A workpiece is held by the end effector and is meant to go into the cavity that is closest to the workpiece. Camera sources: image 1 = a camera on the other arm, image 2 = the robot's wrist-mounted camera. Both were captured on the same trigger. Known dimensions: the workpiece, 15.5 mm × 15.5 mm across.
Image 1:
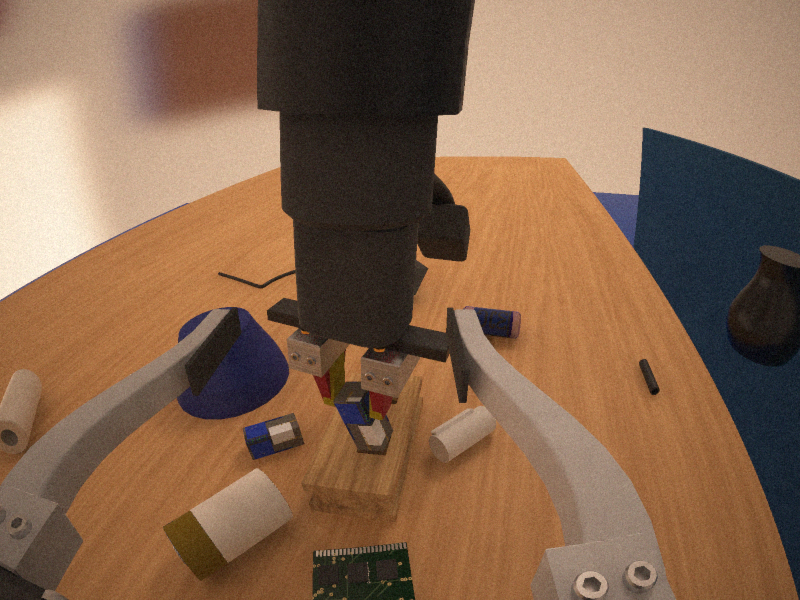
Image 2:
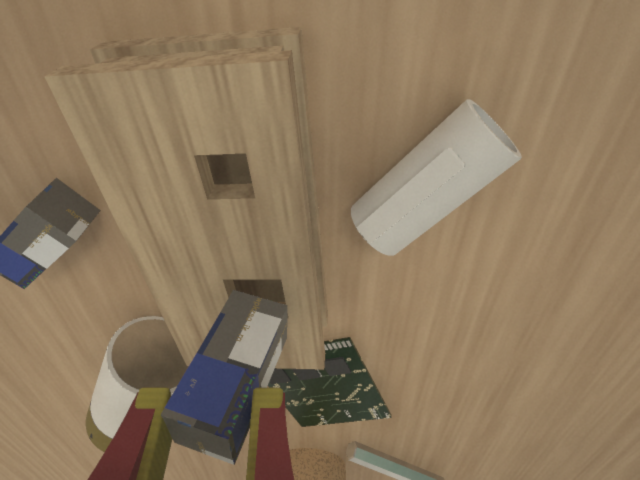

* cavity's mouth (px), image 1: (374, 443)
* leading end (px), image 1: (375, 440)
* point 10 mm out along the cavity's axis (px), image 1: (372, 430)
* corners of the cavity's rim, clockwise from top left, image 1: (363, 432), (391, 434), (385, 455), (356, 452)
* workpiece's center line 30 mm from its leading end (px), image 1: (356, 399)
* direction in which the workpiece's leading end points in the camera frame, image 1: [0.29, 0.86, 0.42]
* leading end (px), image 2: (261, 314)
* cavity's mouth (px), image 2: (256, 299)
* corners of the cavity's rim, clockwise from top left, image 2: (222, 279), (281, 279), (288, 318), (234, 317)
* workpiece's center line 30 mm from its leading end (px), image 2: (211, 416)
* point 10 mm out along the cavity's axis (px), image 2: (249, 327)
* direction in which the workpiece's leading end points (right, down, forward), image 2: [0.30, -0.66, 0.69]
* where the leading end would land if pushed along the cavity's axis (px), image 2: (263, 303)
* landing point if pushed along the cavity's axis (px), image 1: (376, 445)

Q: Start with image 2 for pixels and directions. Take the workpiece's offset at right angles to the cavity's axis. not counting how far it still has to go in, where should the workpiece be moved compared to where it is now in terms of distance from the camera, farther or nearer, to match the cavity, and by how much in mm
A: nearer, 0.8 mm

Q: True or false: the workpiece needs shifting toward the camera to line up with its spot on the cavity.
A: True

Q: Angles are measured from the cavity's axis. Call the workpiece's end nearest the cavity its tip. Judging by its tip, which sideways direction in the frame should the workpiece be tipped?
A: Left

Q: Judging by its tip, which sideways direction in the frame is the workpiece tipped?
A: Right

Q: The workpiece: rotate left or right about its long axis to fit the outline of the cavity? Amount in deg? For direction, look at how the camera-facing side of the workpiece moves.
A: left, 9°

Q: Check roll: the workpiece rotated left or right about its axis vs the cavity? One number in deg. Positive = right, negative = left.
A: 9

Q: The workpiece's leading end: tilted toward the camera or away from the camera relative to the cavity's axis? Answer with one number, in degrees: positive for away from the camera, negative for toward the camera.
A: -6

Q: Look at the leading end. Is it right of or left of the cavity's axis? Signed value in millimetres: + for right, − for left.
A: 2.2

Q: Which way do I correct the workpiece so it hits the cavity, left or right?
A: left
